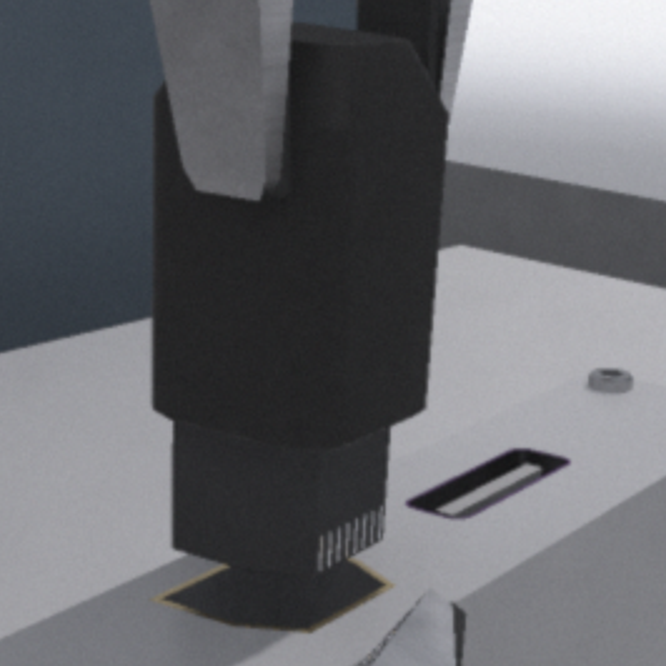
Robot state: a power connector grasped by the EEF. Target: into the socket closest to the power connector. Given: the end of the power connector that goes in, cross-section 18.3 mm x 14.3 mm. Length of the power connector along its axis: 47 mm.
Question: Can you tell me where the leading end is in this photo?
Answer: x=287, y=542
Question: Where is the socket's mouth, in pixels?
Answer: x=284, y=587
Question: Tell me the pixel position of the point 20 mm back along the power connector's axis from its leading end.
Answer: x=296, y=341
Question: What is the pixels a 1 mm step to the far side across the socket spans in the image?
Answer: 4.1
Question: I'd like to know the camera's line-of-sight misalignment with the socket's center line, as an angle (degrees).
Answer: 67°
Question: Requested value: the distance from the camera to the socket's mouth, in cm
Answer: 16.7 cm
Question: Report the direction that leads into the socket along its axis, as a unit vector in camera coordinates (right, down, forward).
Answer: [-0.07, 0.89, 0.46]
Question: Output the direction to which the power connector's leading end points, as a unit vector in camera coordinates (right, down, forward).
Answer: [-0.11, 0.89, 0.44]
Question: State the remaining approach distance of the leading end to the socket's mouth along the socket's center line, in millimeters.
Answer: 3.0 mm
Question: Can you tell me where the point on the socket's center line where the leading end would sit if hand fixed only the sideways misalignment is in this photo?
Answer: x=284, y=559
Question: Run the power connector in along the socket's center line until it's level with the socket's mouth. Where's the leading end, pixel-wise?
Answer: x=287, y=570
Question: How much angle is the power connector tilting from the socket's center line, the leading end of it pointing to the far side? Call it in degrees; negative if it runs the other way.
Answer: -1
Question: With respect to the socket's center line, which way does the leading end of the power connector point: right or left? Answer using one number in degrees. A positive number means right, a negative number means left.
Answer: -2
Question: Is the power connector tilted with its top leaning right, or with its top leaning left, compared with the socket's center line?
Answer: right
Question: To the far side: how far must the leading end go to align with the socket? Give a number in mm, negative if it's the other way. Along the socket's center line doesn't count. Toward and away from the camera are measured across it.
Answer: -4.4
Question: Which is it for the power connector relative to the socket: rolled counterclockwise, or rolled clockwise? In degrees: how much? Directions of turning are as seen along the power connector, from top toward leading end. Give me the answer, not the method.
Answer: counterclockwise, 4°
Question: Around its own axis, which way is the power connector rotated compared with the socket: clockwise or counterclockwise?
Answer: counterclockwise
